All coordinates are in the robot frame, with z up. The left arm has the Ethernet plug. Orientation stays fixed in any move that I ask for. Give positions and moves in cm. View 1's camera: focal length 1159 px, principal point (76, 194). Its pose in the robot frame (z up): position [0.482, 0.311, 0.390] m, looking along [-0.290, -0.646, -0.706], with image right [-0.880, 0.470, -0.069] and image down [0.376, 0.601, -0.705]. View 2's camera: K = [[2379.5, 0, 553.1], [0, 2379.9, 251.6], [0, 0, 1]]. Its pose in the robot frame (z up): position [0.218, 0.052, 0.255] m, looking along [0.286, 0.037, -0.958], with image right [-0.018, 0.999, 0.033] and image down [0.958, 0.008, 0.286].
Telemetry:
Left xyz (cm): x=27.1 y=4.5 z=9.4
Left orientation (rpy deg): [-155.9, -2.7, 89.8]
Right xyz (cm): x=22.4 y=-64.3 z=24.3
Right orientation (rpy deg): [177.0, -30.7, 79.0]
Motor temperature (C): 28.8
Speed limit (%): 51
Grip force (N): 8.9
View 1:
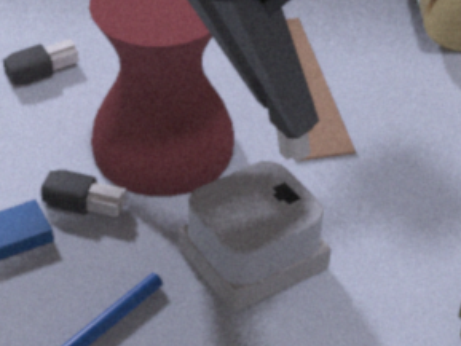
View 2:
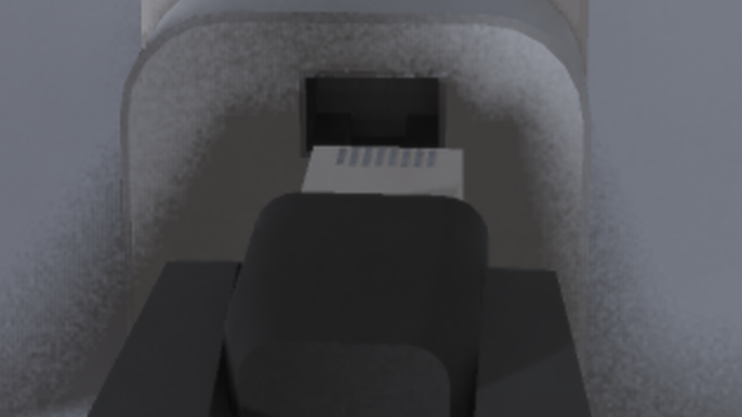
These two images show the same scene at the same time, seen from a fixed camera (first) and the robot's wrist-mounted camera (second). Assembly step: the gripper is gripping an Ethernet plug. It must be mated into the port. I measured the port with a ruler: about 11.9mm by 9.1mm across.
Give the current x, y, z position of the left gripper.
x=27.1 y=4.5 z=9.4

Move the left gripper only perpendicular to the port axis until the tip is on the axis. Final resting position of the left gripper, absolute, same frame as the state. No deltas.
x=27.1 y=4.3 z=9.4
